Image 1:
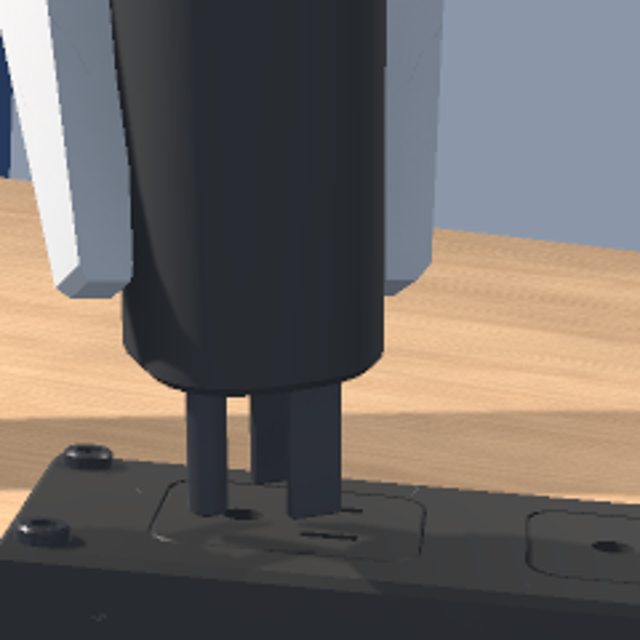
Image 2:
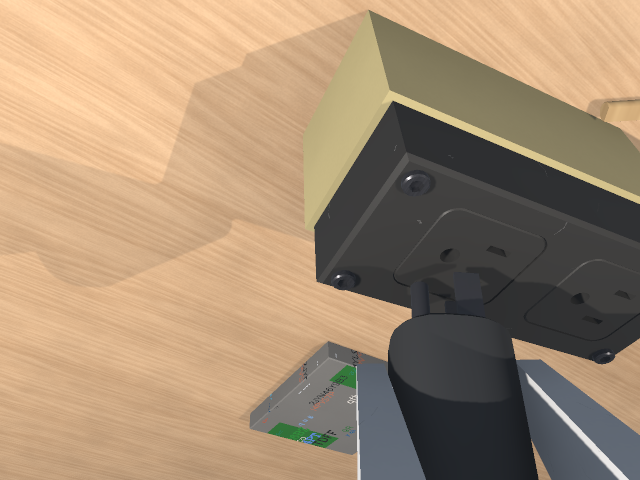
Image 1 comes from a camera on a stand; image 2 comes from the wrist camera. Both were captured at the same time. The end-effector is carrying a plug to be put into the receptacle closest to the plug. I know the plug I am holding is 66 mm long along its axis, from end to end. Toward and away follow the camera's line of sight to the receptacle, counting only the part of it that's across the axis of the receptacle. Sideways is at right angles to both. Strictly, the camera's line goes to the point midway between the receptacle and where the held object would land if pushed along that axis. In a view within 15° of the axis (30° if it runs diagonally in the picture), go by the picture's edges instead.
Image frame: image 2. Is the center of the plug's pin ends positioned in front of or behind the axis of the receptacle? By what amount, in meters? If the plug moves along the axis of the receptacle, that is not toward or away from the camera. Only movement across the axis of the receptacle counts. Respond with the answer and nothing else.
behind, 0.0031 m
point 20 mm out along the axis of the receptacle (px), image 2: [488, 322]
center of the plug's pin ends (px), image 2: [441, 287]
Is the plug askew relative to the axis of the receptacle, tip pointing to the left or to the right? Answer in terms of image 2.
right
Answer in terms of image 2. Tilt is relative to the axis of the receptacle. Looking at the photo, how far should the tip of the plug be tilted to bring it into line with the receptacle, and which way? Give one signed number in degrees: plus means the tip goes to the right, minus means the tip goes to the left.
-7°
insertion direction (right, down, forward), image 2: [-0.02, -0.69, 0.73]
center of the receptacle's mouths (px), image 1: [290, 518]
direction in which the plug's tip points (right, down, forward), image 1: [0.04, 0.87, 0.50]
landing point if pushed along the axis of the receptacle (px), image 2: [438, 276]
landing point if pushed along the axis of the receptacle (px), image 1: [253, 533]
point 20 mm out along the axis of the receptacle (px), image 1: [303, 355]
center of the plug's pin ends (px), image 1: [255, 504]
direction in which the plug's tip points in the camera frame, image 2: [0.09, -0.72, 0.68]
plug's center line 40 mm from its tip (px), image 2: [455, 434]
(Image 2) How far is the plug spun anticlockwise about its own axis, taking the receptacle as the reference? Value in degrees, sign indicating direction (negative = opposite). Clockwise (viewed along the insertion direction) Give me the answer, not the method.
25
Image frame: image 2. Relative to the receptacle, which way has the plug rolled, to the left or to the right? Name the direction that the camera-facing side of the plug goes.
left
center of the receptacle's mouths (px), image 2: [468, 261]
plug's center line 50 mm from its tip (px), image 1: [247, 73]
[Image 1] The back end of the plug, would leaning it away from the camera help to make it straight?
Yes
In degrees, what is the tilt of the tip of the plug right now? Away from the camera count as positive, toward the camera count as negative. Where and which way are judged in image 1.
+6°
